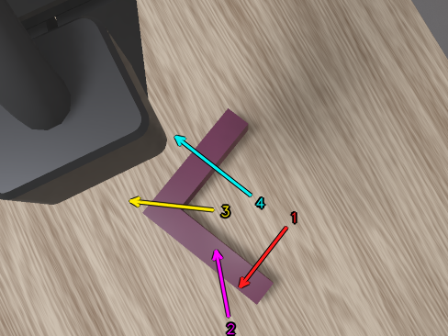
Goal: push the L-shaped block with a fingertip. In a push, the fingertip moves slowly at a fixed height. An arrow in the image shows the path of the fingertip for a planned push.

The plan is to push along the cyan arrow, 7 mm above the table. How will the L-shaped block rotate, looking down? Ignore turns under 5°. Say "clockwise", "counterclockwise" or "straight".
counterclockwise
